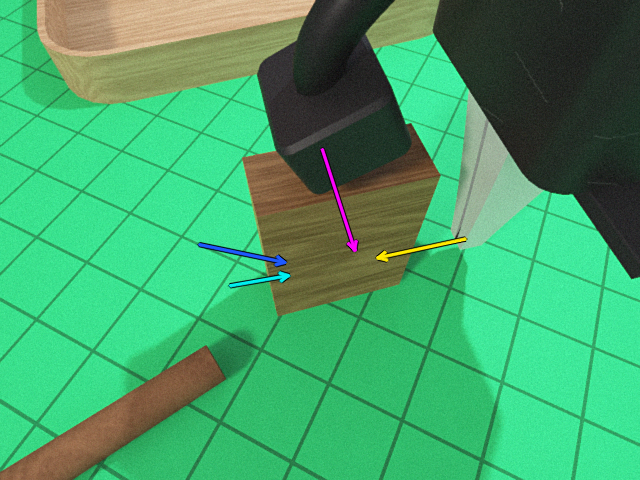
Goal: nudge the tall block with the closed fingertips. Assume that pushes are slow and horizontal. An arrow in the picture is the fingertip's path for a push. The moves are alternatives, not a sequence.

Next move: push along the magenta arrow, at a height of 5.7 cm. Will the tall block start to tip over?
Yes.

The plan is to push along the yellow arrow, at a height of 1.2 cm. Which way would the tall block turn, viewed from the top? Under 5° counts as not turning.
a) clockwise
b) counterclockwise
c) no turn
c
